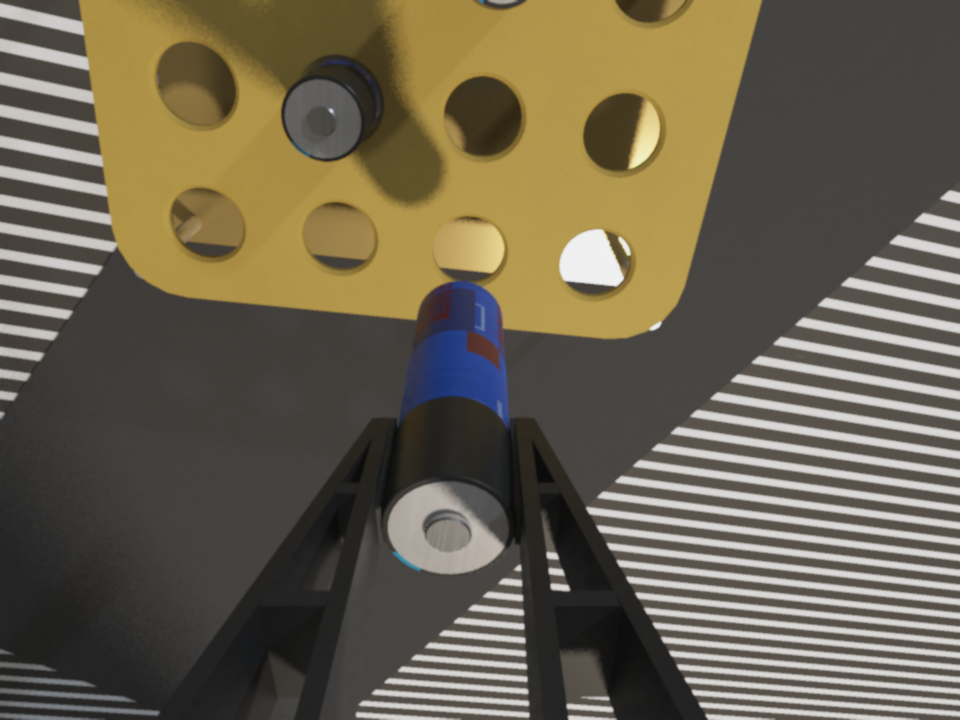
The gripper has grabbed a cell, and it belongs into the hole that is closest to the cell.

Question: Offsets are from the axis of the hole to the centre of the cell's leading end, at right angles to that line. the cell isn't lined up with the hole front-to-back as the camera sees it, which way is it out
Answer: forward, toward the camera
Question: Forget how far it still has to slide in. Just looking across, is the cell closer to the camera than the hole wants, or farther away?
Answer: closer
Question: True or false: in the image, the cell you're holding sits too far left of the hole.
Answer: True
